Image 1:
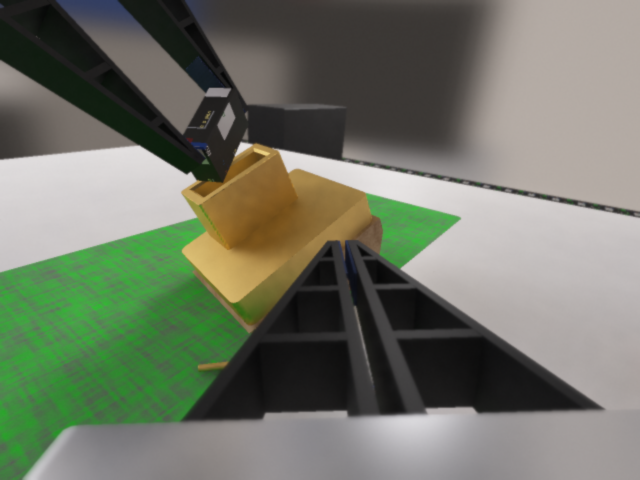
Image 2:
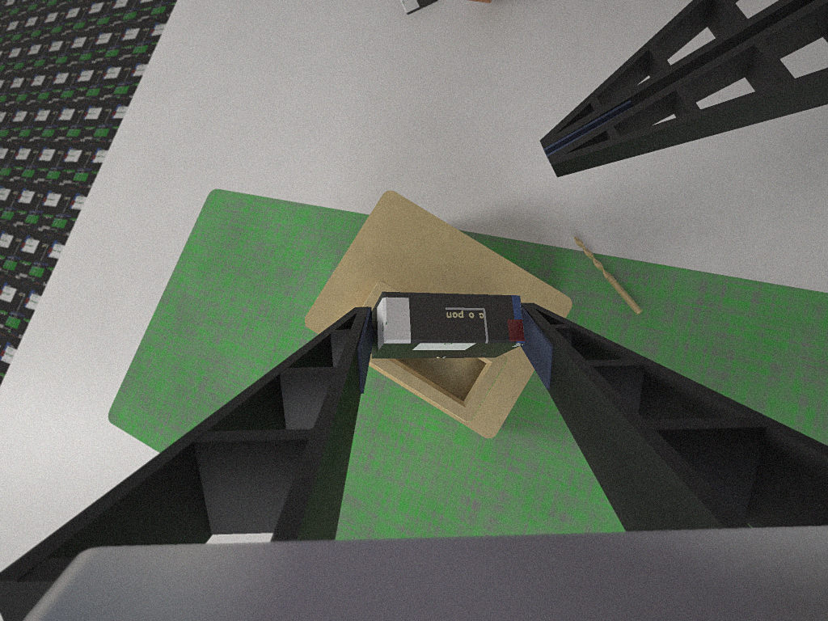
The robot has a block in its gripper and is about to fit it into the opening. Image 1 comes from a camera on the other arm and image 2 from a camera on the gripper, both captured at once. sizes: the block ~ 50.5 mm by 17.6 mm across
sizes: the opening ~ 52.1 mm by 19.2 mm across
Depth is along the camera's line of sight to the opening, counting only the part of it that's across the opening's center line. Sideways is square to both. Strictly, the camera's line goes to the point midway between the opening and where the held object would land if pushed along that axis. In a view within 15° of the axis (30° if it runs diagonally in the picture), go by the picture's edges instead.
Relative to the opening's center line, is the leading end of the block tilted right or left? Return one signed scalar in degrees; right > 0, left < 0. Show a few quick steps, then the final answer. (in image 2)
Leading end at [433, 336]
20 mm back along its center line: [448, 323]
If it were straight, that would be at [436, 337]
The difference has a component of 13.2 px right
At about 2.81 px/mm, that's 13.2 / 2.81 = 4.7 mm
Its tail end leans asin(4.7 / 20) = 14° that way, so its leading end points left
Answer: -14

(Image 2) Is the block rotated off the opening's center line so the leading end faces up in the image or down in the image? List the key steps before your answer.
Leading end at [433, 336]
20 mm back along its center line: [448, 323]
If it were straight, that would be at [436, 337]
The difference has a component of 13.4 px up in the image
At about 2.81 px/mm, that's 13.4 / 2.81 = 4.8 mm
Its tail end leans asin(4.8 / 20) = 14° that way, so its leading end points down in the image
Answer: Down

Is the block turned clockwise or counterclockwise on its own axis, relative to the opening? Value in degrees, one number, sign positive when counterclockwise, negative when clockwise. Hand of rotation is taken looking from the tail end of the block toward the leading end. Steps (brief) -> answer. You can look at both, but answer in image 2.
Across its leading end, its midline runs from [432, 317] to [434, 356]
Matched to the opening, that would run from [442, 320] to [424, 353]
So it's rolled about 33° counterclockwise
Answer: 33

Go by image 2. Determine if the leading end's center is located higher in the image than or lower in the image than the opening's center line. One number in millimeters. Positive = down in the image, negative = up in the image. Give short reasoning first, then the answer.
Leading end at [433, 336], opening at [424, 350]
Gap along the axis ≈ 15.9 mm
Pushed straight in, it lands at [431, 336]
Its miss has a component of 14.4 px up in the image
Scale that way ≈ 2.32 px/mm
Offset = 14.4 / 2.32 = 6.2 mm
Answer: -6.2
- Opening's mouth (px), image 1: [230, 171]
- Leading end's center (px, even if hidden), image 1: [224, 152]
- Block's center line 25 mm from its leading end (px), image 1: [209, 120]
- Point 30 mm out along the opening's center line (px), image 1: [208, 130]
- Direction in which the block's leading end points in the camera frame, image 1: [0.12, 0.52, 0.85]
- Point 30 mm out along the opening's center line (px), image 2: [426, 354]
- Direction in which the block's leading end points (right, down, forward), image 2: [-0.24, 0.30, 0.92]
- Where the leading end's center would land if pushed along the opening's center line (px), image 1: [235, 173]

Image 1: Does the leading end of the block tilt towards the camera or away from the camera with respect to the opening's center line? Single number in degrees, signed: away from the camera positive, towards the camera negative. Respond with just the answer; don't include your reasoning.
19

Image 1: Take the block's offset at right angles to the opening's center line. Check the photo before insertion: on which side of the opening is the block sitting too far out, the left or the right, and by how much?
The right, 2.5 mm

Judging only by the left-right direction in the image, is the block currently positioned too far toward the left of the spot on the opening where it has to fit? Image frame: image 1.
No
